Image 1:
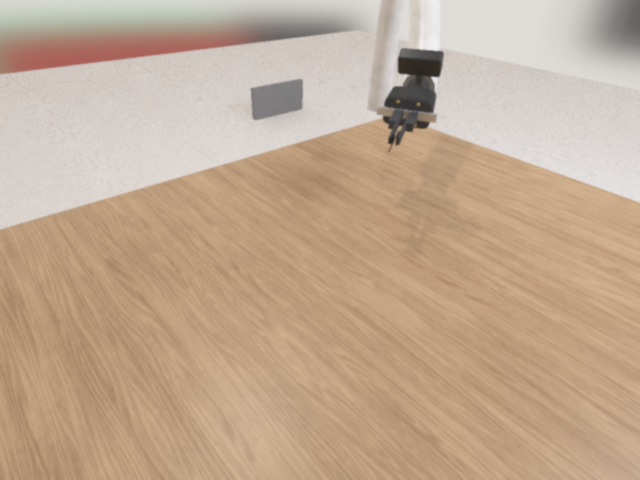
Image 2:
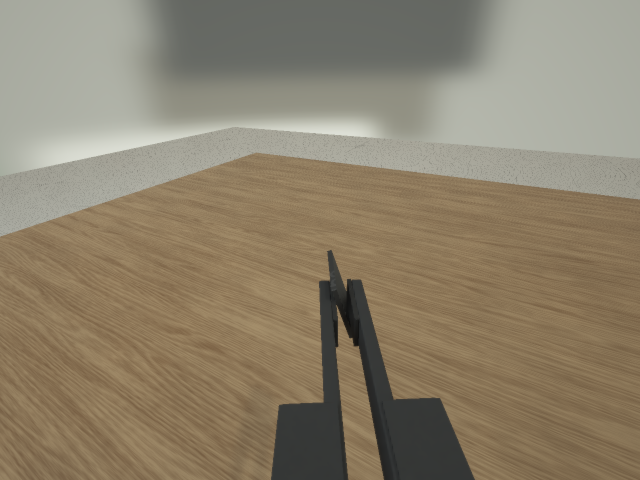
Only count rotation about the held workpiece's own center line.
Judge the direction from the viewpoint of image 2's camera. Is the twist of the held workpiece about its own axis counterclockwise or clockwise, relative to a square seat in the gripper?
counterclockwise
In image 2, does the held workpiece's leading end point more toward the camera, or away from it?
away
